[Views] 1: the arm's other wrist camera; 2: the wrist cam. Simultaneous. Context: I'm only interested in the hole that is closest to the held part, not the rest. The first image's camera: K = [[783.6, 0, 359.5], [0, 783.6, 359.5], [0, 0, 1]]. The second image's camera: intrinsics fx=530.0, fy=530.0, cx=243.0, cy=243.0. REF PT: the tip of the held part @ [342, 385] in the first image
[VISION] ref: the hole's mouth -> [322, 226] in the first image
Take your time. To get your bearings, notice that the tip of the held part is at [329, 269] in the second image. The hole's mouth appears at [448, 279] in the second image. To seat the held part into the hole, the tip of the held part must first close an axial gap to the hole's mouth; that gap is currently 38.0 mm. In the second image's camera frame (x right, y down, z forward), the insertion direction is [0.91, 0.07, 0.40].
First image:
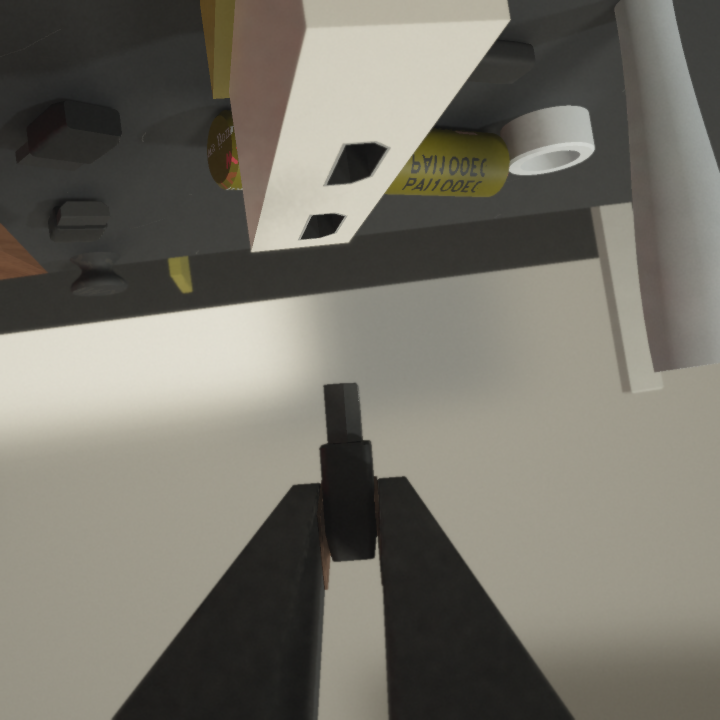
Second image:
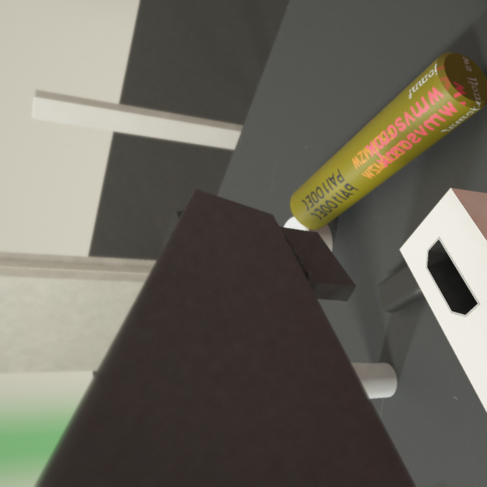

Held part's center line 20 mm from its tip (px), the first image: [348, 471]
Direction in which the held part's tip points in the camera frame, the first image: [-0.08, -0.99, 0.08]
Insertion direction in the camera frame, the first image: [-0.15, -0.99, 0.07]
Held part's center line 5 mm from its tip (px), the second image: [312, 267]
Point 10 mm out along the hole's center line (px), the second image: [419, 277]
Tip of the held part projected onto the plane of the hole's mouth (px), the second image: [449, 276]
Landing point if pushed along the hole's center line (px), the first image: [319, 226]
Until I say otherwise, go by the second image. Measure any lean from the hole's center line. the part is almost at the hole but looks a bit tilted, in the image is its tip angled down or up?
its tip is angled down.
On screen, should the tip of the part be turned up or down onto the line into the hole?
up
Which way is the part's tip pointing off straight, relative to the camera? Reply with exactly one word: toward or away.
away
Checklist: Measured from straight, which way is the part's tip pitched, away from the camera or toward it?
The tip is pitched 3° away from the camera.
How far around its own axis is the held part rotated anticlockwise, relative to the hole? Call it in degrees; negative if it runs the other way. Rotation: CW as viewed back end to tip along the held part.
13
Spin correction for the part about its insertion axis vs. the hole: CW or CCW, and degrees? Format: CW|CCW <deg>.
CW 13
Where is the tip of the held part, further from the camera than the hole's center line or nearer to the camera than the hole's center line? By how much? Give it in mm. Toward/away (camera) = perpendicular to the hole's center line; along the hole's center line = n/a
1 mm nearer
